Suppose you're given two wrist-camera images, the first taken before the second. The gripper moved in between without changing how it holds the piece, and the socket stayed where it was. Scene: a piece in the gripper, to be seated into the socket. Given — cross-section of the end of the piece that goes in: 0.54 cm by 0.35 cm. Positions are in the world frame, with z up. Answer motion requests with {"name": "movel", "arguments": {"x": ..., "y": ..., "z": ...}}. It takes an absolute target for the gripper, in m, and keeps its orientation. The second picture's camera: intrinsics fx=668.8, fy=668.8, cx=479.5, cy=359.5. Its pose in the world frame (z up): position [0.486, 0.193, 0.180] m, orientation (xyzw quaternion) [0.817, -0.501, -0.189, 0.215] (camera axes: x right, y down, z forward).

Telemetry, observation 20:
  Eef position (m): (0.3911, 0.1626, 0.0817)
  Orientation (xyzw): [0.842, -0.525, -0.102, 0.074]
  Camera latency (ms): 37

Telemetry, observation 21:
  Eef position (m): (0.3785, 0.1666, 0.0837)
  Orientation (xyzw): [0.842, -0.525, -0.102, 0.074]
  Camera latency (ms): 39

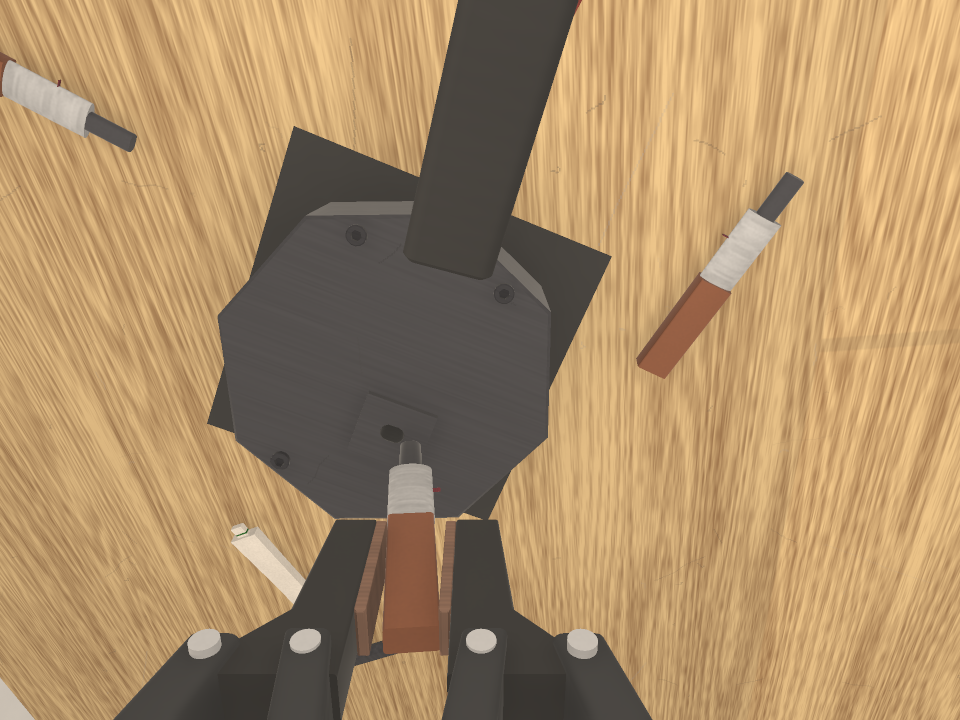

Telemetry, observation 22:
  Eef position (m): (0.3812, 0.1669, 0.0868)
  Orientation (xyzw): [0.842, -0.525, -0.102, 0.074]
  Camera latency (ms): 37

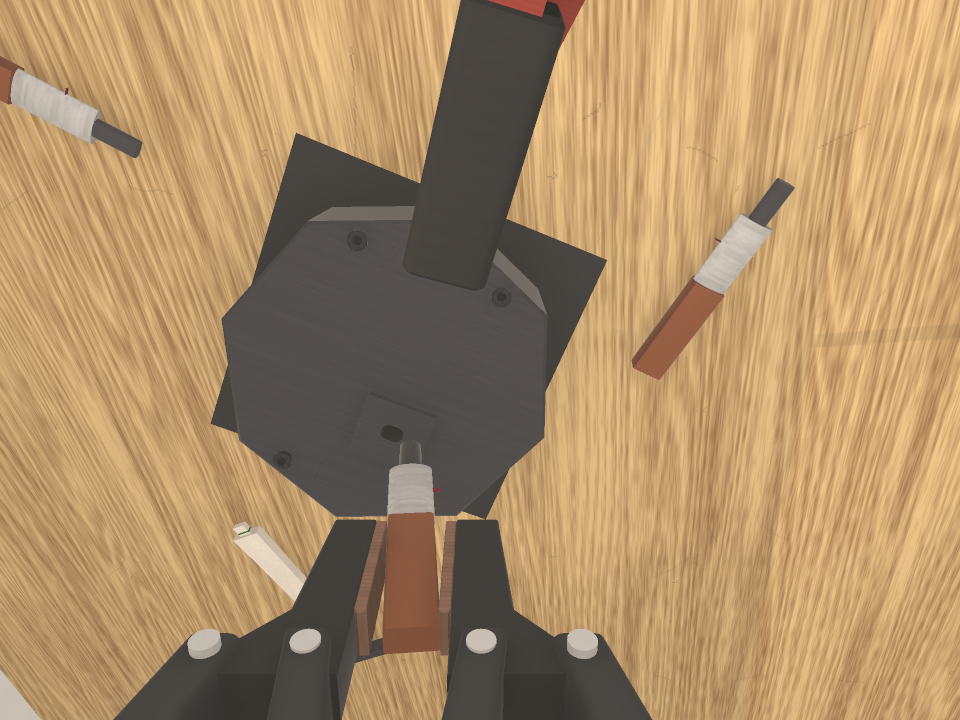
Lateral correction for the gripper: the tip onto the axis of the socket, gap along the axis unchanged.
{"name": "movel", "arguments": {"x": 0.3802, "y": 0.1723, "z": 0.0869}}
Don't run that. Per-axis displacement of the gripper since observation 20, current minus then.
(-0.0099, 0.0043, 0.0051)
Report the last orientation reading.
[0.842, -0.525, -0.102, 0.074]
